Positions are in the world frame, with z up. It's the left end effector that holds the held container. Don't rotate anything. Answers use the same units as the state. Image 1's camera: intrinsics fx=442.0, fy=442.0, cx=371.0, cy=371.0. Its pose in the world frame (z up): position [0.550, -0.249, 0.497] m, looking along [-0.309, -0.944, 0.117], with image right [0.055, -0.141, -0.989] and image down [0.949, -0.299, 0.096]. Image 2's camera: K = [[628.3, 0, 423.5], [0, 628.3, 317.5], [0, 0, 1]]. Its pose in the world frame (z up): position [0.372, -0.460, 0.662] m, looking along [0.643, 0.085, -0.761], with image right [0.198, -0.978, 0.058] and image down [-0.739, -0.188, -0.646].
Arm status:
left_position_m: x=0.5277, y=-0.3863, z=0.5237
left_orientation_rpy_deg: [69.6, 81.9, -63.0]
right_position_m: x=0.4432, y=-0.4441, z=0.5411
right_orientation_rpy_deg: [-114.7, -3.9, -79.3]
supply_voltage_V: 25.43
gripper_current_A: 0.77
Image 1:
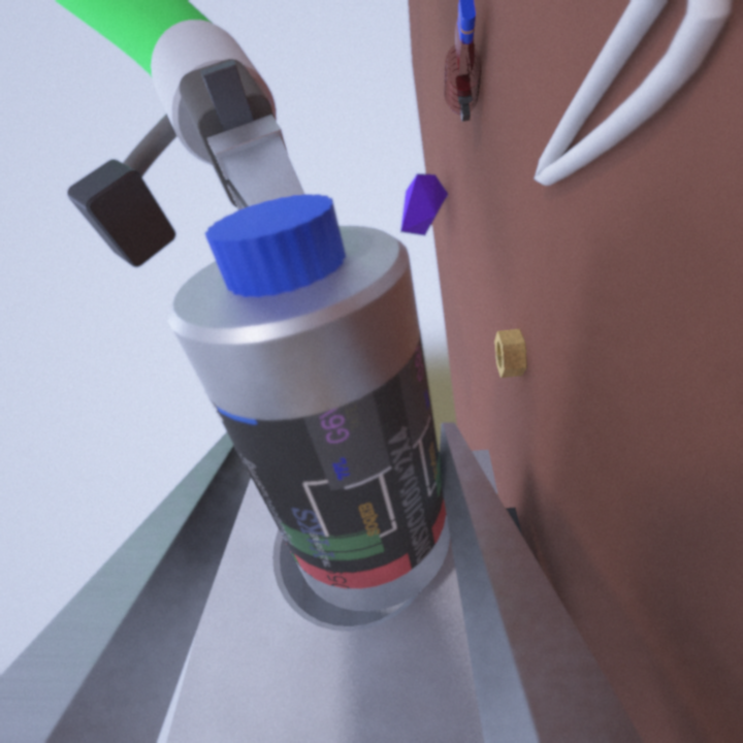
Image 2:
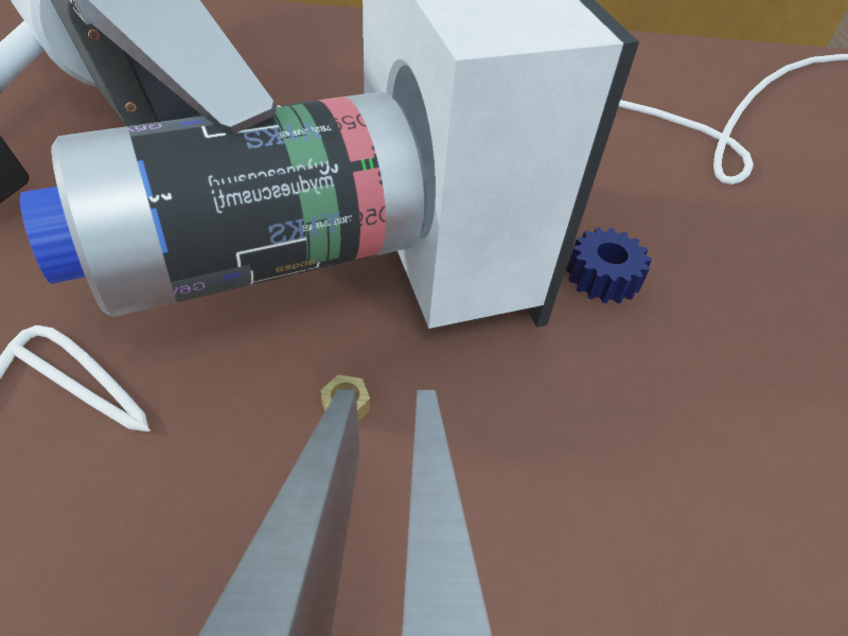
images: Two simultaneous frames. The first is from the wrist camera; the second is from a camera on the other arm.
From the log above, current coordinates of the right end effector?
x=0.4432, y=-0.4441, z=0.5411
